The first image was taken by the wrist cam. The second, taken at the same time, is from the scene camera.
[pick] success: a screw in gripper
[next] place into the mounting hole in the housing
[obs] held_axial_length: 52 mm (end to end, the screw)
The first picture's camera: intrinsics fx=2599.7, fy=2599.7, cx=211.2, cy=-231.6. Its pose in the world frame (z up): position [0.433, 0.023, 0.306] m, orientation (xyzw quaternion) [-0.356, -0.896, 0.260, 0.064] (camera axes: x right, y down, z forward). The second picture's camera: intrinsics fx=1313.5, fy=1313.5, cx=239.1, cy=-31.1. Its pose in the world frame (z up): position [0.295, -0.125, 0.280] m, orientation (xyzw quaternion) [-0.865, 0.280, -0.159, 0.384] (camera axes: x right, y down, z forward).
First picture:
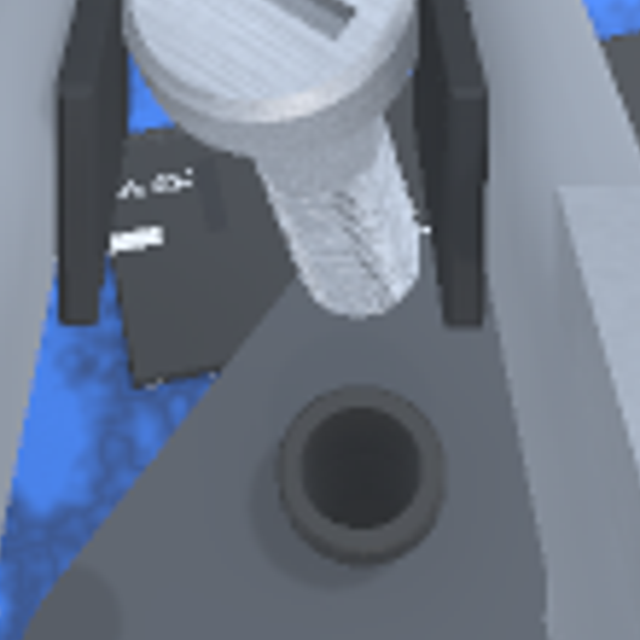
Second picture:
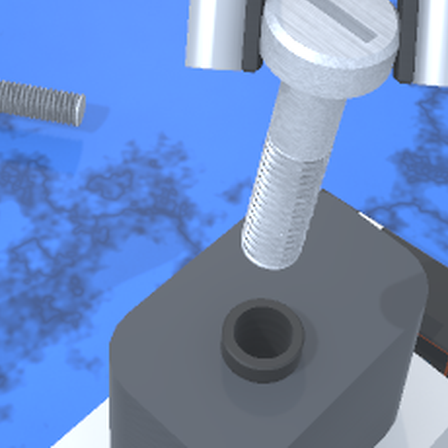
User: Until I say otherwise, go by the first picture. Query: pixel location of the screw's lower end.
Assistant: [359, 258]

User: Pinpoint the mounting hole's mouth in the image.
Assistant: [360, 467]

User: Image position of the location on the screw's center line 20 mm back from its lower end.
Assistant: [327, 164]

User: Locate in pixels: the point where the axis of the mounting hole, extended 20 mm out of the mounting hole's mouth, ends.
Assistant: [355, 399]

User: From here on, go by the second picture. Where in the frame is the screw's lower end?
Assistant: [270, 245]

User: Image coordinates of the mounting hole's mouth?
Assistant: [263, 332]

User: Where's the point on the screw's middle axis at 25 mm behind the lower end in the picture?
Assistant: [299, 143]

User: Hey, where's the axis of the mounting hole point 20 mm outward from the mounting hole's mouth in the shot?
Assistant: [271, 265]

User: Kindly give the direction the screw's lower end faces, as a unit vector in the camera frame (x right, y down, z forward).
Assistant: [-0.15, 0.74, 0.65]

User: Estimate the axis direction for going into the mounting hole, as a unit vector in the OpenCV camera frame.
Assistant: [-0.06, 0.75, 0.66]

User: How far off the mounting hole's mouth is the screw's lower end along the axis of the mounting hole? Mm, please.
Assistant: 34 mm

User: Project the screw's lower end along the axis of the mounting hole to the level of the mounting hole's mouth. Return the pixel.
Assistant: [256, 365]

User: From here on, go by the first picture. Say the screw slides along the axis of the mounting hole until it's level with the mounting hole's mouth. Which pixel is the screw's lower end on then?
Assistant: [368, 391]

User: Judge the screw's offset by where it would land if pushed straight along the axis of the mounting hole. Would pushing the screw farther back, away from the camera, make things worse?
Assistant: Yes

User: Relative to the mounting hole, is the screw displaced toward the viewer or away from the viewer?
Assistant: Away from the viewer

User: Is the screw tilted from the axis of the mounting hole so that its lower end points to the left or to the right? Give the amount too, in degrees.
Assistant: 5.4° right
